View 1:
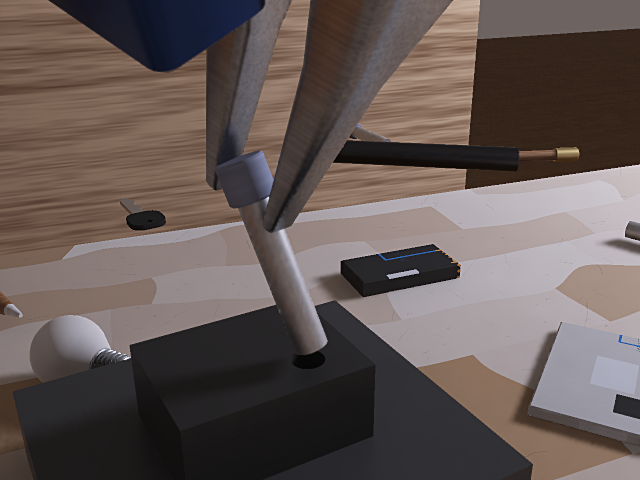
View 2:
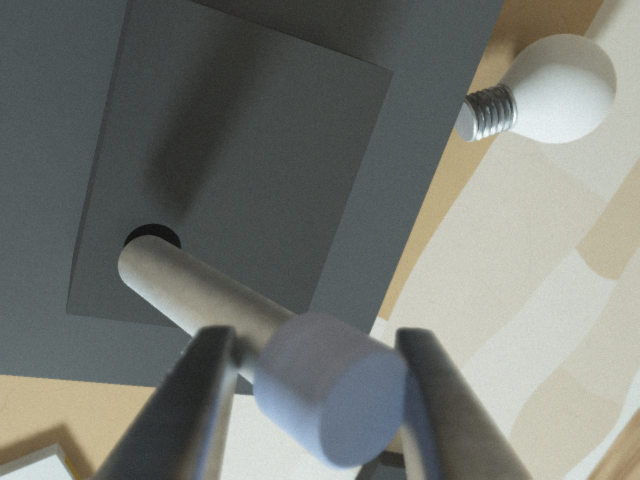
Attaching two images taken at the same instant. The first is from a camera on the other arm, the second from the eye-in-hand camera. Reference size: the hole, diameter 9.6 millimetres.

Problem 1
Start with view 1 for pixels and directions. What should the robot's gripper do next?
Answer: Swing the held peg's rear end 19° right and 10° to the near side, pivoting on its tip. Shift the held peg 0.0010 m left and 0.0009 m to the far side. Then push it straight in.
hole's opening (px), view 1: x=307, y=359
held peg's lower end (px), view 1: x=311, y=346
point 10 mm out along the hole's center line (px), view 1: x=307, y=327
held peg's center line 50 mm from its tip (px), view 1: x=243, y=172
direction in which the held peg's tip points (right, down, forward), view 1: [0.34, 0.91, 0.25]
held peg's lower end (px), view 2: x=146, y=262
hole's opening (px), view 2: x=152, y=249
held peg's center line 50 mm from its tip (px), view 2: x=344, y=395
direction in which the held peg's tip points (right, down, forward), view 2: [-0.61, -0.24, 0.75]
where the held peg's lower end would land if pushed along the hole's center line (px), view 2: x=144, y=250
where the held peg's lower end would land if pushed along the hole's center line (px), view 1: x=311, y=361
